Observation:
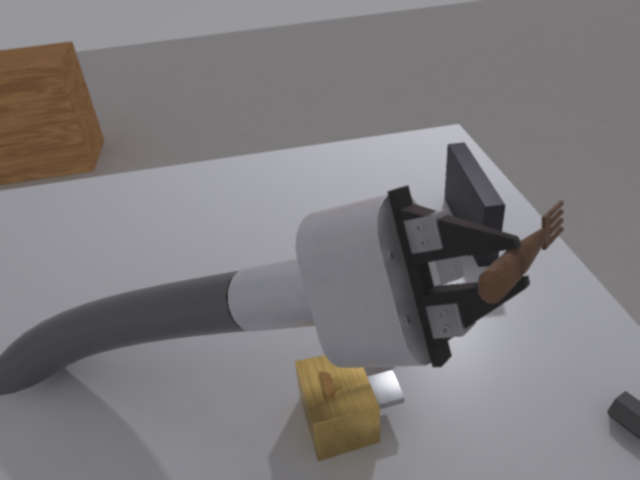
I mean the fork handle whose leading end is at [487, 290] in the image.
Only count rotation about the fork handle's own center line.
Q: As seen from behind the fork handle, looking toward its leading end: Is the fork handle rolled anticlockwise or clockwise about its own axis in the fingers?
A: Anticlockwise
